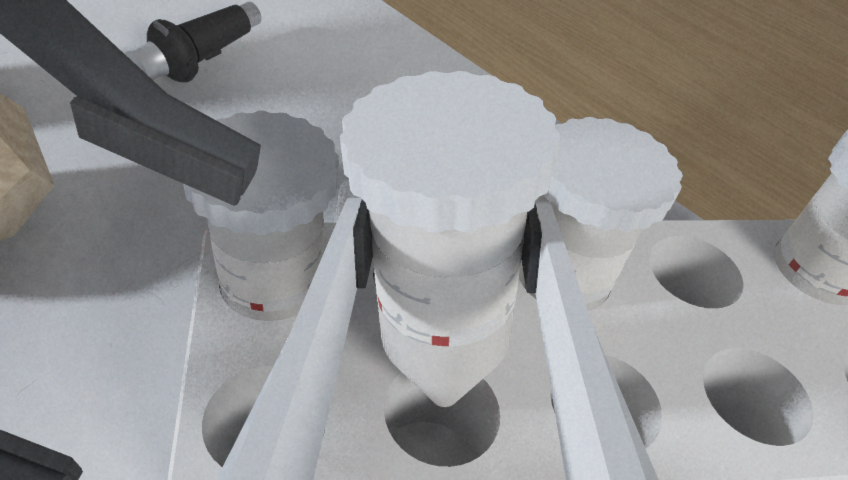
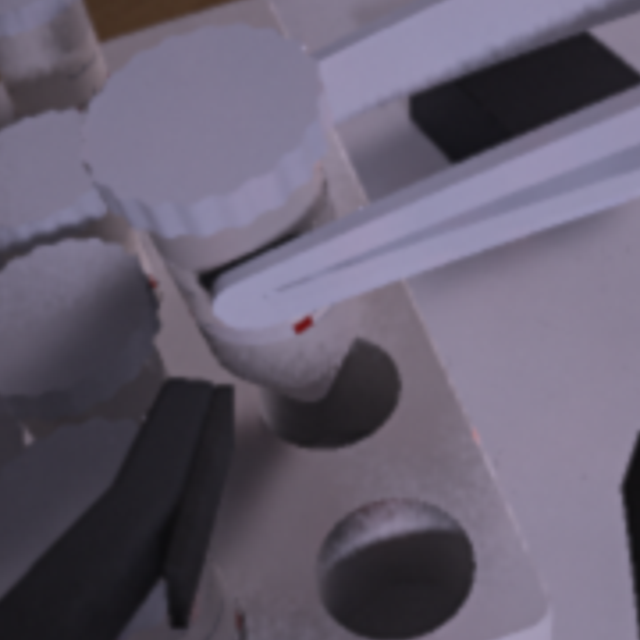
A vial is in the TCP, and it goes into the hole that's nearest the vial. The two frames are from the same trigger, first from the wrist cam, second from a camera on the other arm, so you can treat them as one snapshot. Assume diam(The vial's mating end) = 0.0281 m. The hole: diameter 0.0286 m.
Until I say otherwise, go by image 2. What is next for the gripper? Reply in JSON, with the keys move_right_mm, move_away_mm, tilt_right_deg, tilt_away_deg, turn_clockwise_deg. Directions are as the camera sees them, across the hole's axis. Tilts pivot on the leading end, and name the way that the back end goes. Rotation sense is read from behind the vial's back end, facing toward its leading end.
{"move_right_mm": 3.2, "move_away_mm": -0.5, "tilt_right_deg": 4, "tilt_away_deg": 7, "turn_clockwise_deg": 0}
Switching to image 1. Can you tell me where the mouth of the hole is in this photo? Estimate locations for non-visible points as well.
(442, 409)
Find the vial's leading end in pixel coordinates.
(444, 394)
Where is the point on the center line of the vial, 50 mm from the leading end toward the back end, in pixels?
(446, 250)
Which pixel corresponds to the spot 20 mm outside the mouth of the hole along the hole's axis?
(454, 366)
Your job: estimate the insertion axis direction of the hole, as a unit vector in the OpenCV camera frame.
[-0.10, 0.66, 0.74]
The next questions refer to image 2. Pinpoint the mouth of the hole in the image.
(329, 390)
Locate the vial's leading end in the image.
(311, 386)
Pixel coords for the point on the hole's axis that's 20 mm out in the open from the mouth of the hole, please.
(312, 324)
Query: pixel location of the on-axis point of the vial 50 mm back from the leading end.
(248, 231)
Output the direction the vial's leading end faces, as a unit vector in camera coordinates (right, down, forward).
[0.17, 0.46, 0.87]
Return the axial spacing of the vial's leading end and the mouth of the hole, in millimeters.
2 mm
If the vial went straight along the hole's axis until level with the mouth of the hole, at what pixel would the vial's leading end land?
(313, 392)
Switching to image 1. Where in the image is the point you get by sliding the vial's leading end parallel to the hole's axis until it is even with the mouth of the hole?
(443, 398)
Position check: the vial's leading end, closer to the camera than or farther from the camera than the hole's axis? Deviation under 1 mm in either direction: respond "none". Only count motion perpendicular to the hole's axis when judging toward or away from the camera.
Farther
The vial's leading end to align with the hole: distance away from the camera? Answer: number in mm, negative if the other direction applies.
-3
